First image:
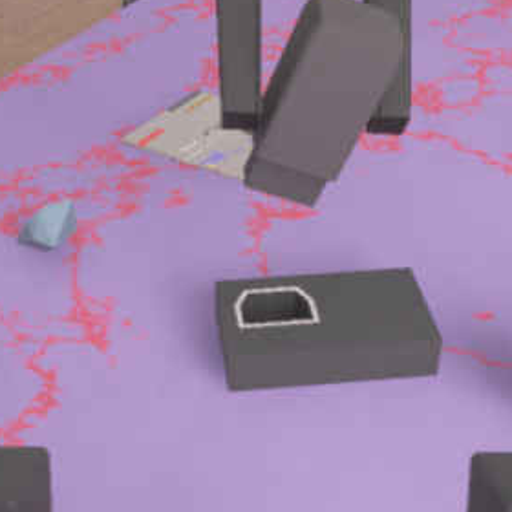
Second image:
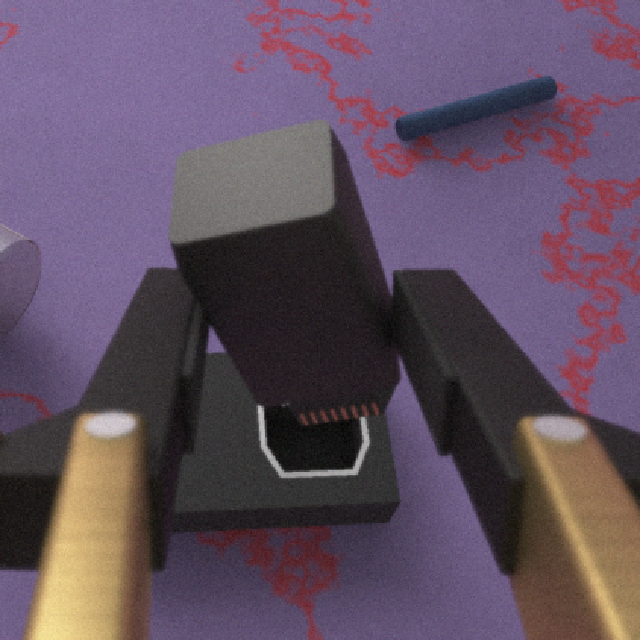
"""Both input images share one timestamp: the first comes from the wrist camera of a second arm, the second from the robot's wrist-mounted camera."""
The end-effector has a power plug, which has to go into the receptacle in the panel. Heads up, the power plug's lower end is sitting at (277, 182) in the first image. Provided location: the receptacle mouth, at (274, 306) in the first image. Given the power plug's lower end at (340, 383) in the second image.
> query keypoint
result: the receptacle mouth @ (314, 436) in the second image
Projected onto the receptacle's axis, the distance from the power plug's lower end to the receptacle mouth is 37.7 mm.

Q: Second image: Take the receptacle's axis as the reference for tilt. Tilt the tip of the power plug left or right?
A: Left
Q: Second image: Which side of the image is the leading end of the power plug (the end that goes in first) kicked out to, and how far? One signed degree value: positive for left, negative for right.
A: -22°
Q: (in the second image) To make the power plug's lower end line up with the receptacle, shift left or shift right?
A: left
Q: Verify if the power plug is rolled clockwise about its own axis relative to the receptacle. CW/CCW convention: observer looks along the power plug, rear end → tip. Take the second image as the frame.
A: yes
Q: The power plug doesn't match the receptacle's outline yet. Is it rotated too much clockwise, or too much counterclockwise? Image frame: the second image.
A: It's rotated too much clockwise.
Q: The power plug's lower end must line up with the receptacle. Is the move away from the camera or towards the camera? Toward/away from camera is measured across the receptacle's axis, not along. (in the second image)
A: away
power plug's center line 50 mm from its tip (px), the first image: (358, 20)
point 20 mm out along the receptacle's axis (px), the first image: (276, 249)
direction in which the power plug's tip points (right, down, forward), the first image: [-0.36, 0.65, 0.67]
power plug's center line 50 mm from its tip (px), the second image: (252, 185)
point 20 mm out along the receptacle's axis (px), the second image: (326, 395)
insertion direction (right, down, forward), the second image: [-0.05, 0.55, 0.83]
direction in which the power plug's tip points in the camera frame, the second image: [0.32, 0.60, 0.73]
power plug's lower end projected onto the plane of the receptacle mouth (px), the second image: (314, 466)
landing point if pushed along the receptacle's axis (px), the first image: (273, 293)
